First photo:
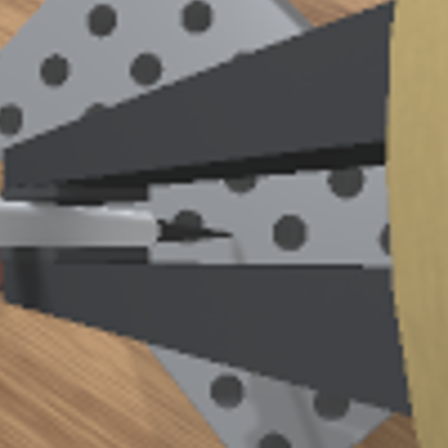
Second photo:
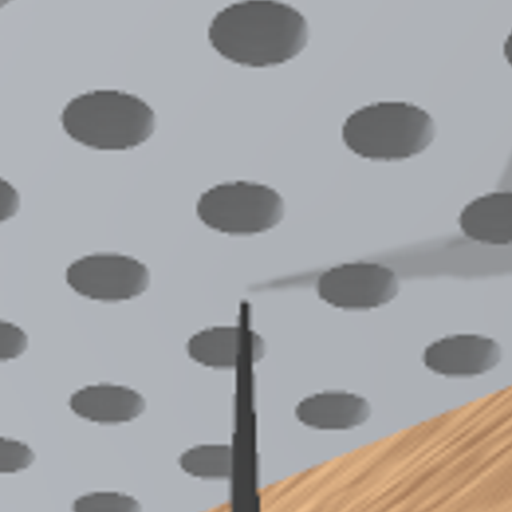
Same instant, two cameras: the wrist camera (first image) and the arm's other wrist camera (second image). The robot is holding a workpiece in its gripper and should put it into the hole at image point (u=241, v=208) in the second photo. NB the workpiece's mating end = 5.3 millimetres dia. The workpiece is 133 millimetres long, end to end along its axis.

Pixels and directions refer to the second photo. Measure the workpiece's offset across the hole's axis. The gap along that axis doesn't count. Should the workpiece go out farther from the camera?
No
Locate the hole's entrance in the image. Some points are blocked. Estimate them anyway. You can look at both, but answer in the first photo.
(289, 233)
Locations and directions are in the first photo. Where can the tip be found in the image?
(230, 234)
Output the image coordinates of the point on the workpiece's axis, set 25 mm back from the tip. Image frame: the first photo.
(195, 233)
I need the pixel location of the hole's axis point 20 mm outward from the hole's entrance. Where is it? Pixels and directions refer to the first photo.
(266, 231)
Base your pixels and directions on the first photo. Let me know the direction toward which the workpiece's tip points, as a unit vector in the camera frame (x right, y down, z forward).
[0.49, 0.00, 0.87]
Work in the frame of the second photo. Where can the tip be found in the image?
(244, 303)
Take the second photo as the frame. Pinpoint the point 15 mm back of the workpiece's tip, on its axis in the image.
(244, 426)
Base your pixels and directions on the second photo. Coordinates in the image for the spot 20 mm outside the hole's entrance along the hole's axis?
(240, 378)
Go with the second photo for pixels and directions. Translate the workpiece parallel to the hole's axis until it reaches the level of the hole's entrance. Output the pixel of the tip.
(244, 289)
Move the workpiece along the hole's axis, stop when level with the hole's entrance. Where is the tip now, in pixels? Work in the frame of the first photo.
(232, 234)
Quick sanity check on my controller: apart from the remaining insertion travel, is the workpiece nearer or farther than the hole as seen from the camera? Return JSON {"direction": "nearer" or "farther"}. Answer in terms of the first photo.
{"direction": "farther"}
